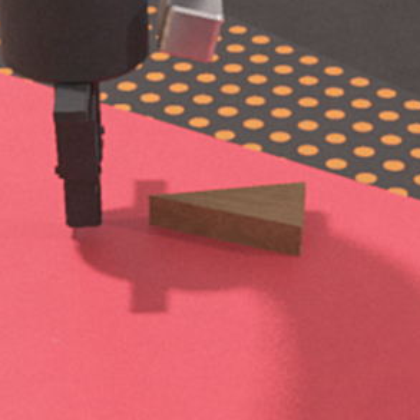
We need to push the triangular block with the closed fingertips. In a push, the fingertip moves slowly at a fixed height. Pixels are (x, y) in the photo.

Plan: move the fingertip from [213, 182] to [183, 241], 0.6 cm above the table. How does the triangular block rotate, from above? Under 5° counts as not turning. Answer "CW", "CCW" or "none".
CCW
